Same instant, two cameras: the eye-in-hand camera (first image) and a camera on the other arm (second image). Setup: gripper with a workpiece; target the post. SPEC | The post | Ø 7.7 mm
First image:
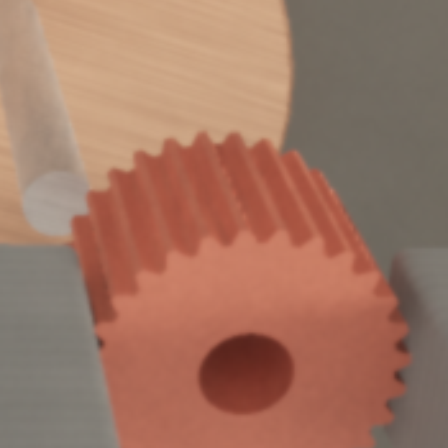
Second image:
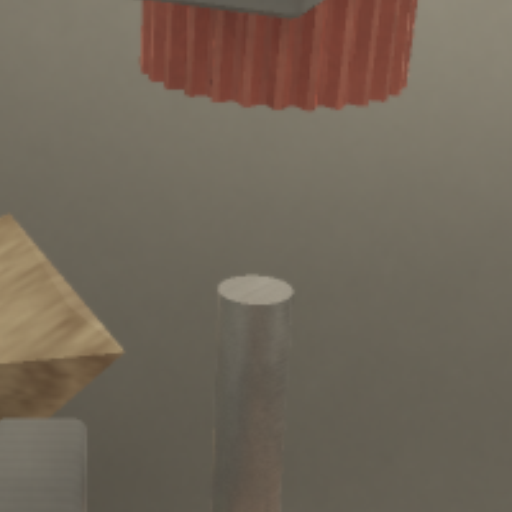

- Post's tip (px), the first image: (58,204)
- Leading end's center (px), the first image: (205,262)
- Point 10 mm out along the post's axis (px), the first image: (68,245)
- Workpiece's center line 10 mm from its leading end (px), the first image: (225,316)
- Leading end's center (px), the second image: (272,72)
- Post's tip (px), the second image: (255,289)
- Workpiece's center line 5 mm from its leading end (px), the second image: (276,24)
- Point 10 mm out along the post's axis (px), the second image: (260,196)
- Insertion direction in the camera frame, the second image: [-0.01, 0.91, 0.42]
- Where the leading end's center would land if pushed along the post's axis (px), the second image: (263,247)
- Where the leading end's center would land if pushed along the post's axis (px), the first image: (170,179)
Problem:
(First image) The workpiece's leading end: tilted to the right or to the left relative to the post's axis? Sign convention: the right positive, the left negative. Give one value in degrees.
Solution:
1.2
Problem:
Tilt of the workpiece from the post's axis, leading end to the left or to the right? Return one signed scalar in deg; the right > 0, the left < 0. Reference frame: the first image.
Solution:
1.2
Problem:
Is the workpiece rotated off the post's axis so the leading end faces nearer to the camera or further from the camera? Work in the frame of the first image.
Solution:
Nearer
